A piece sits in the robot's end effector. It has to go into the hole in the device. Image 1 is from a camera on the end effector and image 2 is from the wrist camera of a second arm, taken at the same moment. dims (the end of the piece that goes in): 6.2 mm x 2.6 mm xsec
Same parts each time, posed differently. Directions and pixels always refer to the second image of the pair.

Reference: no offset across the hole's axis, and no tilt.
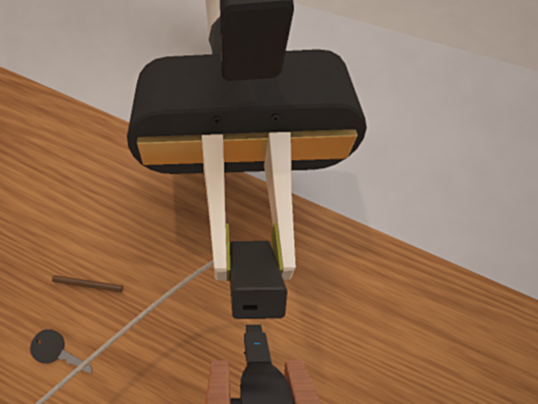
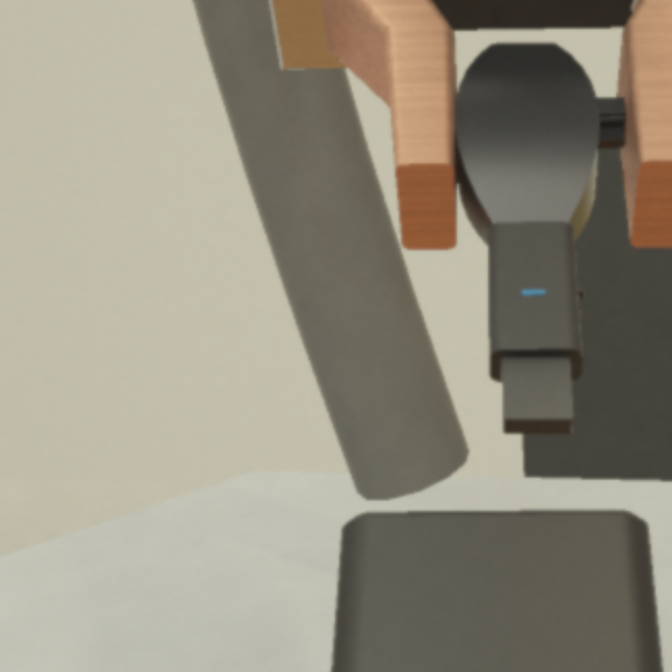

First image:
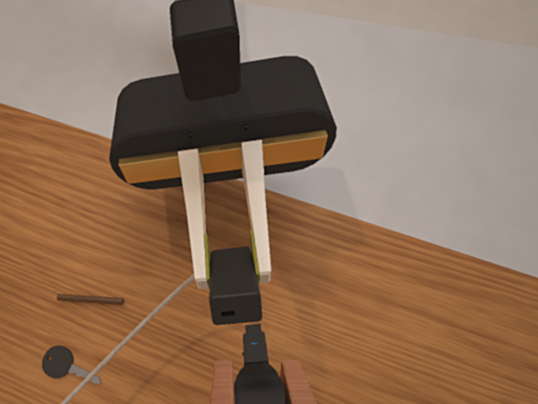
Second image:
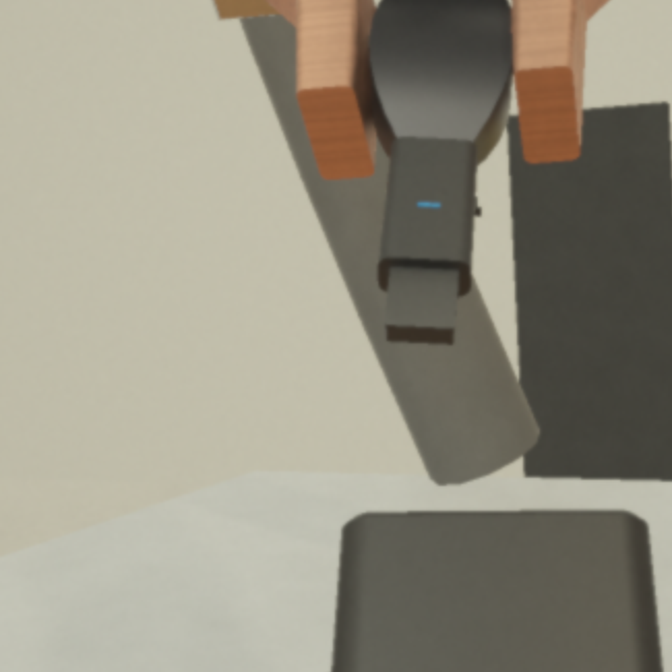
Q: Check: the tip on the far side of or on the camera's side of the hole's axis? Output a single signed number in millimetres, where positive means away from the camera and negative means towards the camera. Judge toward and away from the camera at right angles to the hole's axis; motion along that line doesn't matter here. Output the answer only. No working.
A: -6.2
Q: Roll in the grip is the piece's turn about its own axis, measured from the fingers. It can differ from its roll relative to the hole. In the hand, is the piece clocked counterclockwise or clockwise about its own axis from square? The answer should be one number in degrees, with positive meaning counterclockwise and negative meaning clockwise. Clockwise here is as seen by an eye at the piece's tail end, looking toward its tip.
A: 9
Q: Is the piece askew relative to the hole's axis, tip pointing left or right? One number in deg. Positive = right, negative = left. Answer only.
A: -2
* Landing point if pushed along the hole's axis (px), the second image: (413, 528)

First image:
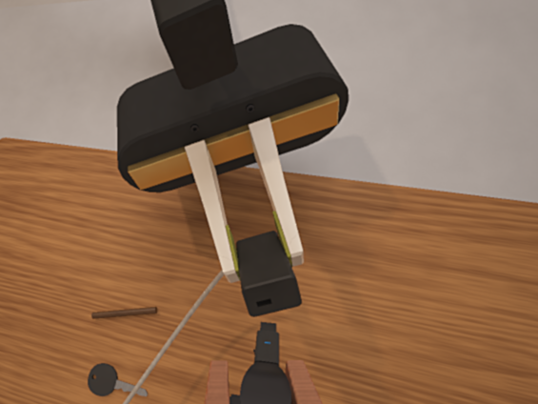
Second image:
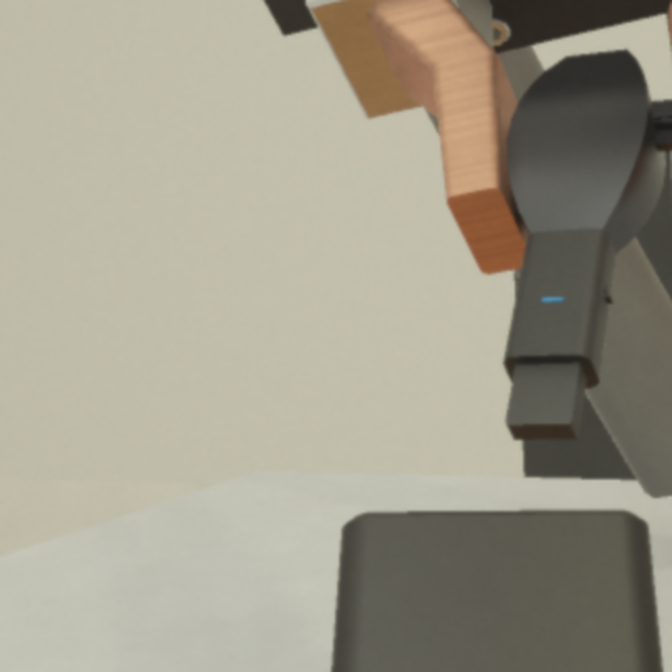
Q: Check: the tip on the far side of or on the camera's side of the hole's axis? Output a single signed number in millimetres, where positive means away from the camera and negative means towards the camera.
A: 1.3
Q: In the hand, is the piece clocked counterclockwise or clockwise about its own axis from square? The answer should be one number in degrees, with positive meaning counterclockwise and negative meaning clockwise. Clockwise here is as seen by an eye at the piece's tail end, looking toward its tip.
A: 0
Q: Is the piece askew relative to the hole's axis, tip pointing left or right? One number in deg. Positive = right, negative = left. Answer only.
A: -10
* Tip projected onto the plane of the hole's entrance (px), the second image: (547, 571)

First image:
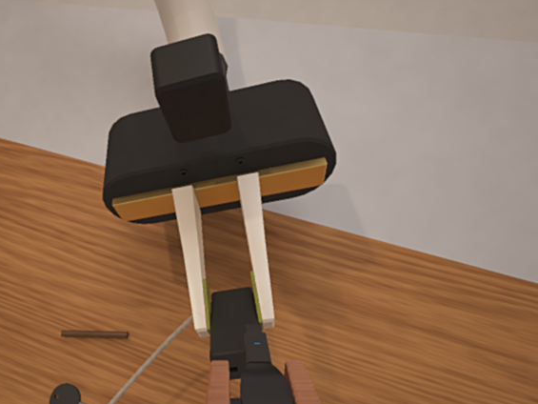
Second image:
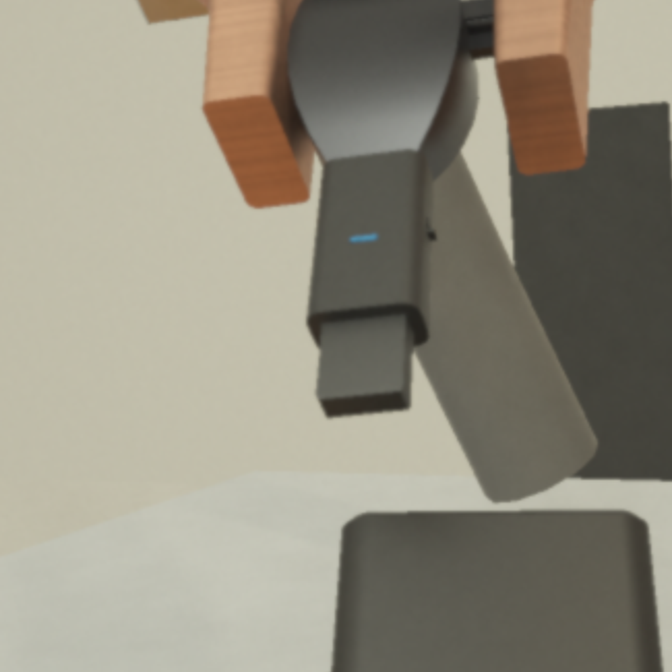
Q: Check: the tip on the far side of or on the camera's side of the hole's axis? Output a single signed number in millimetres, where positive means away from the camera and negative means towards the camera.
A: -22.1
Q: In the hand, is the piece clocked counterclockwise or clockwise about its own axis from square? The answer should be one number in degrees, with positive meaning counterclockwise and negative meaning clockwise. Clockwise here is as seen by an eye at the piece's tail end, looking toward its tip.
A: 0
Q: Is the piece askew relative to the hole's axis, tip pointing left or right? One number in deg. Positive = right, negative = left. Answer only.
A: 0
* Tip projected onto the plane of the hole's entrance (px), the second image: (362, 416)
